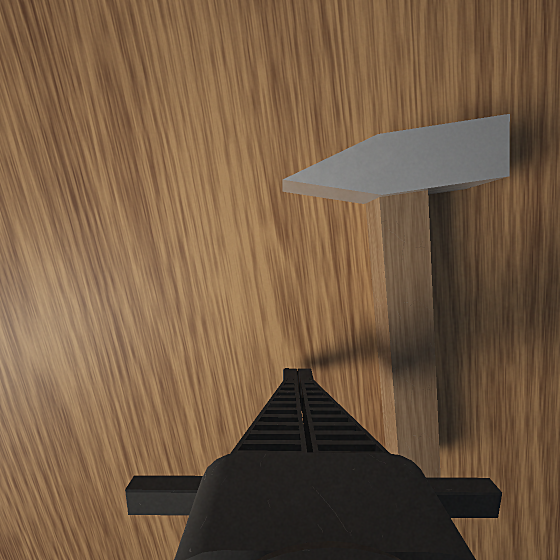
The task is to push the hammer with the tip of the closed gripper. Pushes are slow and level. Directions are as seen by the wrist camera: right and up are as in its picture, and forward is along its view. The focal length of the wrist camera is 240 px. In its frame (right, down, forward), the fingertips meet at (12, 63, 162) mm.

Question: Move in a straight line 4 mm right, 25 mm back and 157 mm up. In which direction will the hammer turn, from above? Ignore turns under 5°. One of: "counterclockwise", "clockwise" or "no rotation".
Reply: clockwise

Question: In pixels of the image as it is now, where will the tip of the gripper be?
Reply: (307, 116)

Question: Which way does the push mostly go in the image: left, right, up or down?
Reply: up

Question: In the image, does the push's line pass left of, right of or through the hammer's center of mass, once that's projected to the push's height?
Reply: Left of it
